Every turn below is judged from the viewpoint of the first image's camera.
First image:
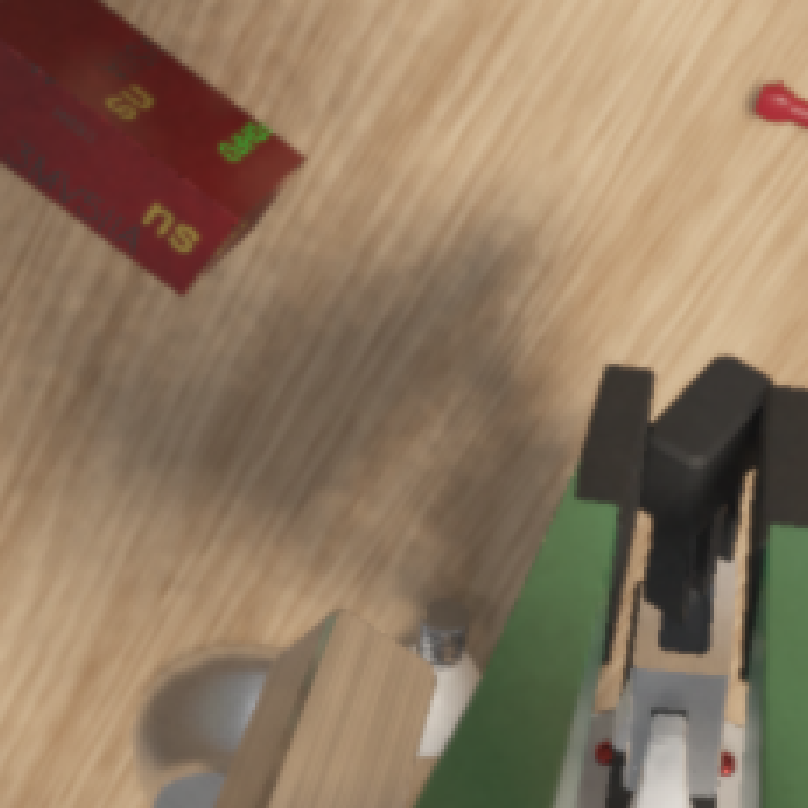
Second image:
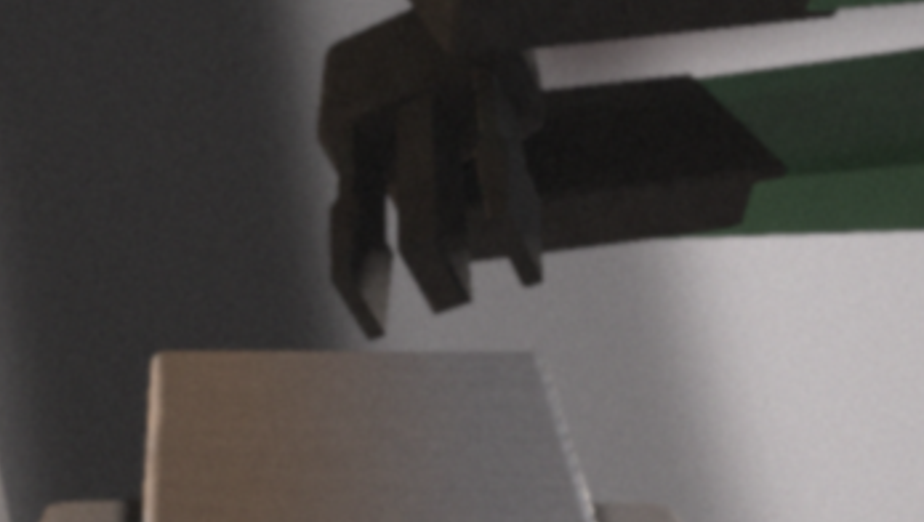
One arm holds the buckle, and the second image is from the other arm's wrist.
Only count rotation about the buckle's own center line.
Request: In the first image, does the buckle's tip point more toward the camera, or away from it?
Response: Away

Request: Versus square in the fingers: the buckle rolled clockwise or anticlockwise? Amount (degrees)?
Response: 29° clockwise
